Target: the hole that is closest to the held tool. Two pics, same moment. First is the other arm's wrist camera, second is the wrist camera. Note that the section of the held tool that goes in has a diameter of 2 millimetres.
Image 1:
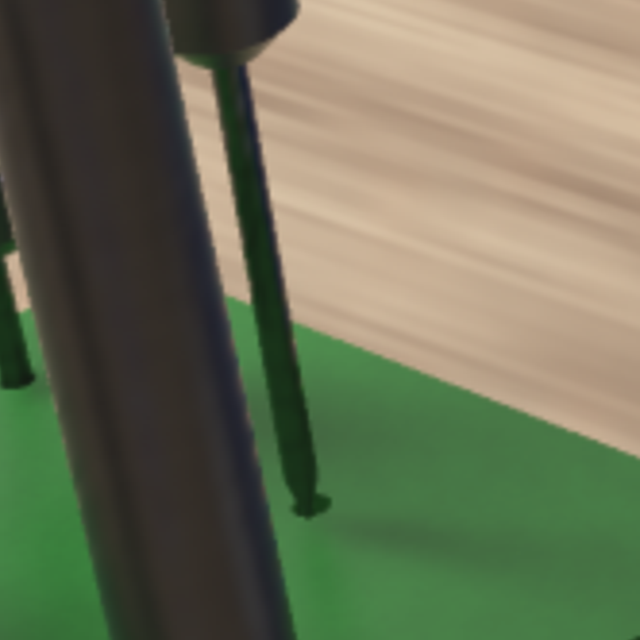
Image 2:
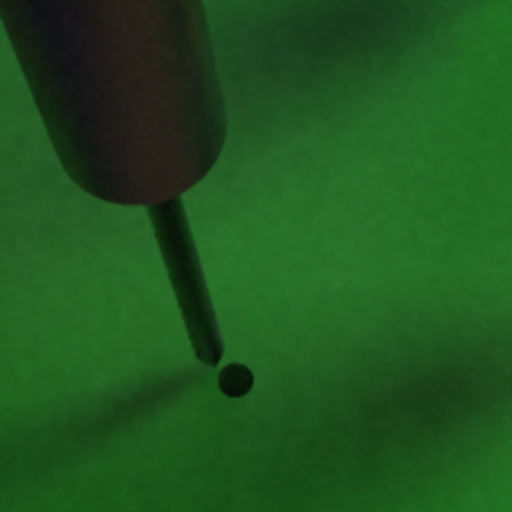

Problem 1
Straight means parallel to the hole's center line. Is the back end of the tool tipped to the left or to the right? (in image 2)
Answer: left
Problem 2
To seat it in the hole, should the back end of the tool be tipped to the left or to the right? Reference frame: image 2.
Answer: right
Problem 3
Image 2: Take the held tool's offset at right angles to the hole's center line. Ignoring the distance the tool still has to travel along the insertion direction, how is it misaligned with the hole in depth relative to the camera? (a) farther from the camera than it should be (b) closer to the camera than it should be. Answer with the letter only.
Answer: a
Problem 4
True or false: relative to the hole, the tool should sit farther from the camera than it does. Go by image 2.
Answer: False
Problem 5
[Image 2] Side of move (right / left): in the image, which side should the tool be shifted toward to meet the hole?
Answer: Right
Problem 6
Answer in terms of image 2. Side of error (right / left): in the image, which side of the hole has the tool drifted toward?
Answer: Left
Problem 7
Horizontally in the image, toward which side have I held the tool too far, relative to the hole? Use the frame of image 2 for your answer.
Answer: The left.
